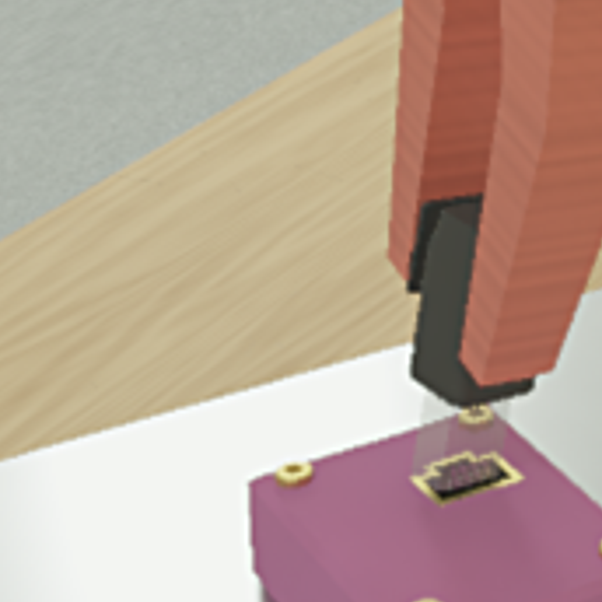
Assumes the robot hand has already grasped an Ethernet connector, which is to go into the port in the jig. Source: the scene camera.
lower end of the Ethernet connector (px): [454, 475]
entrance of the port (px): [467, 479]
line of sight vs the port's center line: 59°
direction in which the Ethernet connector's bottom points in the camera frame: [-0.19, 0.96, 0.22]
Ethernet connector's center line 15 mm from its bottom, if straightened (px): [451, 387]
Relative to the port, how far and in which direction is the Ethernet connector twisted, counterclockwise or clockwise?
It's twisted 11° counterclockwise.
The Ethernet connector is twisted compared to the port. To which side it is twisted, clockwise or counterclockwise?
Counterclockwise
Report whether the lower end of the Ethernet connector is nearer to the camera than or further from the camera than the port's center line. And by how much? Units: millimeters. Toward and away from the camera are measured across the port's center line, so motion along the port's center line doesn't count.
nearer, 1.0 mm
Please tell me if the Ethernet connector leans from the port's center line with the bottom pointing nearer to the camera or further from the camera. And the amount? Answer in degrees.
nearer, 4°
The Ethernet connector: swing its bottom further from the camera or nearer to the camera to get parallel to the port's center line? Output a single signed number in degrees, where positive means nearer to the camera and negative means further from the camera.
-4
